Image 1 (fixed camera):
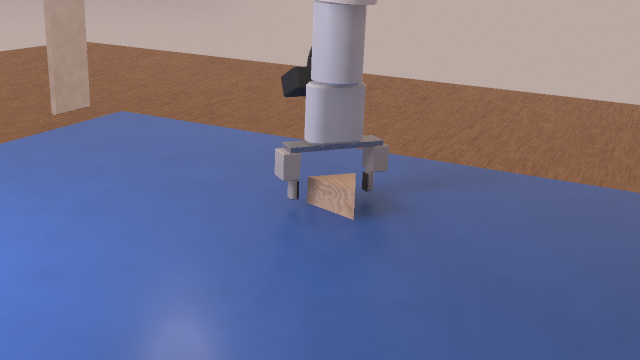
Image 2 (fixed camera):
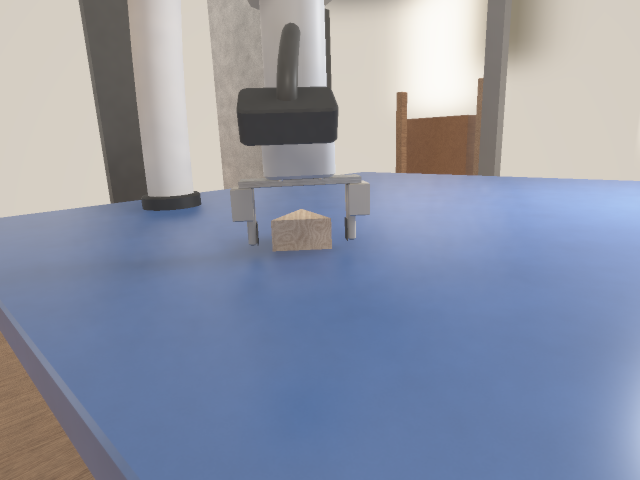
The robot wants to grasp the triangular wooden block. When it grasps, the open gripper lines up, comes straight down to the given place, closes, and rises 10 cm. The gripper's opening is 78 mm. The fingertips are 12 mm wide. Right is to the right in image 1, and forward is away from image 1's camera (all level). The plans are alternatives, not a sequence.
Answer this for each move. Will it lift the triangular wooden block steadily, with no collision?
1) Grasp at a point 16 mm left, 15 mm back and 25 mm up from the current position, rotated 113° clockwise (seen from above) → No.
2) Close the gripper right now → Yes.
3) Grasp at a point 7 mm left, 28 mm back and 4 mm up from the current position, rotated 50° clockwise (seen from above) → Yes.
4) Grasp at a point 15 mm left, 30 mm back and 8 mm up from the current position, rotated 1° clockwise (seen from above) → No.
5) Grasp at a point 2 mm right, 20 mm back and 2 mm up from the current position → Yes.
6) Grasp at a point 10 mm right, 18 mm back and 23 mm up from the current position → No.
